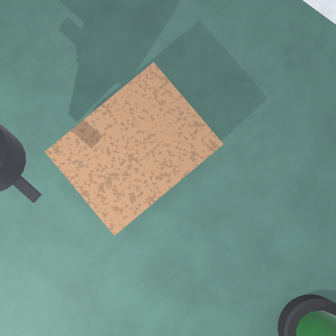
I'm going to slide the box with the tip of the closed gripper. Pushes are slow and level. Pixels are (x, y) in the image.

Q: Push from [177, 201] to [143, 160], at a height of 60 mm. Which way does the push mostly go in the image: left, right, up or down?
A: up

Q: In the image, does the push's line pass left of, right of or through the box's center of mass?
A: Through it

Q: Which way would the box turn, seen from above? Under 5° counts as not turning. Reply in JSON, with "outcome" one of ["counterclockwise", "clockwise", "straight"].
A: {"outcome": "straight"}
